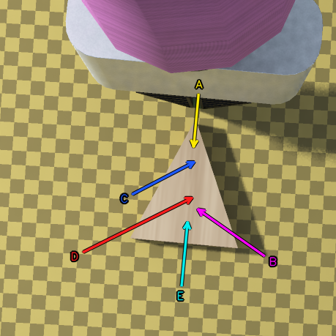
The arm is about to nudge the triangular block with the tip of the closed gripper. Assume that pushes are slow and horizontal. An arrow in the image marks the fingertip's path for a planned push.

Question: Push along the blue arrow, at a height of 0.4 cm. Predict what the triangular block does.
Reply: It slides, and turns clockwise by about 20° (seen from above).
